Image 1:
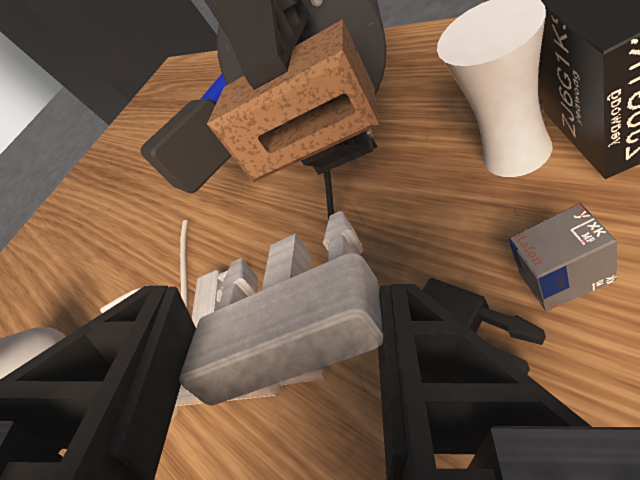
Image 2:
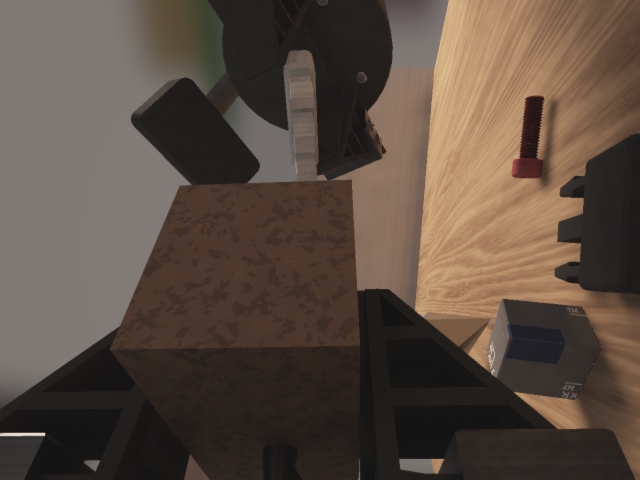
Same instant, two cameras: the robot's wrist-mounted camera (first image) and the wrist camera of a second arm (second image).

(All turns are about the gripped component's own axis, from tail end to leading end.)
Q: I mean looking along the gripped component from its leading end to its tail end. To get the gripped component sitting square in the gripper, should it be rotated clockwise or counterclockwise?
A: counterclockwise
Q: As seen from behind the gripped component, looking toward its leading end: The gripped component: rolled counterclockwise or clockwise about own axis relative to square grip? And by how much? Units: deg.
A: 28 deg counterclockwise
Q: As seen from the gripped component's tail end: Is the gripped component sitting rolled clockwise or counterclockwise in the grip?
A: counterclockwise
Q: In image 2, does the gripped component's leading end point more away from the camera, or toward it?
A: toward
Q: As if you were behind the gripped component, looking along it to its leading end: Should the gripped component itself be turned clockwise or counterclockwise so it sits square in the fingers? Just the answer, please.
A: clockwise
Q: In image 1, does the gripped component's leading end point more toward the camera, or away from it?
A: away
